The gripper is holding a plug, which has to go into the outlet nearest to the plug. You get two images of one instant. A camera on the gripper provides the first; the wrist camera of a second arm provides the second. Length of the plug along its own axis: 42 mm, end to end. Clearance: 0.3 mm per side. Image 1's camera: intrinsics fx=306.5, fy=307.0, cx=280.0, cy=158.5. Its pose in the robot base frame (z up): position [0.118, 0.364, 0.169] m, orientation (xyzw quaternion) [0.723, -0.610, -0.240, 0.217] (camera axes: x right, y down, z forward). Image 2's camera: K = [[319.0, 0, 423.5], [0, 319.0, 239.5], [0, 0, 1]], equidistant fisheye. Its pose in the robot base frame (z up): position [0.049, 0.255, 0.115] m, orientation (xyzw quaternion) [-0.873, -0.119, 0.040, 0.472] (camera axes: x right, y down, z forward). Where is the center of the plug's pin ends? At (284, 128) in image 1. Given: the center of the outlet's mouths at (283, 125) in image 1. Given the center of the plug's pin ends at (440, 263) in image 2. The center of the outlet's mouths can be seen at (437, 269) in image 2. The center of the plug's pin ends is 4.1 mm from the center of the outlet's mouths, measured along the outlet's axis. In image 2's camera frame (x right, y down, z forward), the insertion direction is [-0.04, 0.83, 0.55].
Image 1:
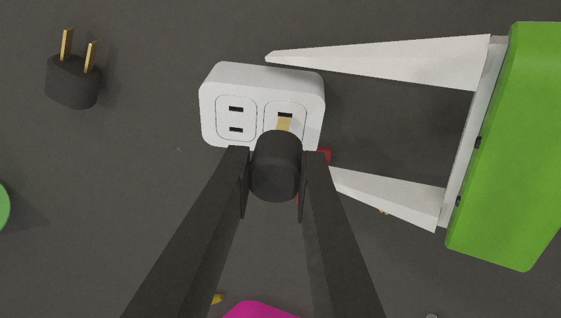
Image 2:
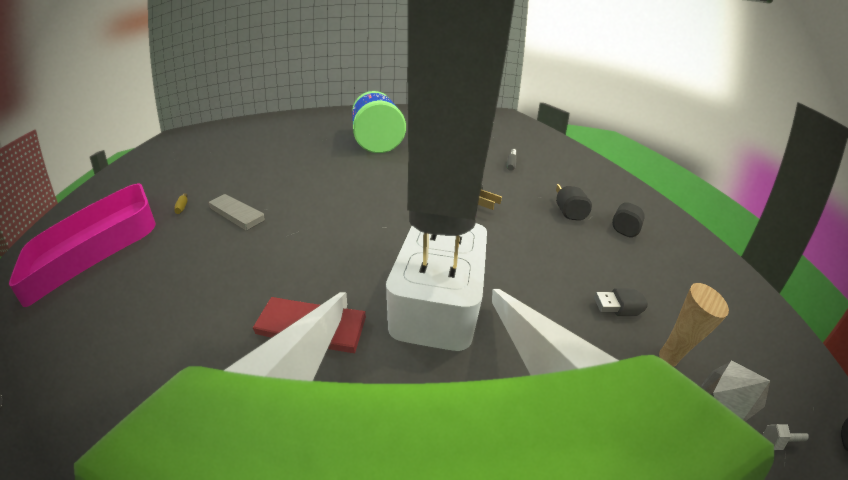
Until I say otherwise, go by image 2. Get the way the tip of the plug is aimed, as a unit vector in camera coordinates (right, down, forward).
[-0.01, 0.86, 0.52]
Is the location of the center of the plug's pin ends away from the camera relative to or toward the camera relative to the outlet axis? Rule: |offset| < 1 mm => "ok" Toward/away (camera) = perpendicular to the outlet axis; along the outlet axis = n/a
ok
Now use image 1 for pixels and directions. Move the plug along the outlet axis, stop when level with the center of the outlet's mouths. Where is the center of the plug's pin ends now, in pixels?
(284, 124)
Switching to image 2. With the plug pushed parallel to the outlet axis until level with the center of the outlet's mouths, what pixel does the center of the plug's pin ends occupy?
(439, 270)
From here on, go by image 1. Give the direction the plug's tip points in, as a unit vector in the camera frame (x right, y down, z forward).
[0.12, -0.63, 0.77]
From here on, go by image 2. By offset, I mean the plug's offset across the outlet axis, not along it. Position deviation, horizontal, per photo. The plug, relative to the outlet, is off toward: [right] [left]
Right
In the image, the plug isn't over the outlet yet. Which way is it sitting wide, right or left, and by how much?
Right, 1 mm
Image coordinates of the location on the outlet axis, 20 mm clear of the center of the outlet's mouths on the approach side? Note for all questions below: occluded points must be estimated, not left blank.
(441, 230)
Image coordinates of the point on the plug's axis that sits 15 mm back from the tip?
(442, 232)
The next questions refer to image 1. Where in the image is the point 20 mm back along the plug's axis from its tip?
(279, 151)
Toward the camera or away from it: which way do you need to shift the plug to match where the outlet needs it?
Away
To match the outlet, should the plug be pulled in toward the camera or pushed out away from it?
Pushed out
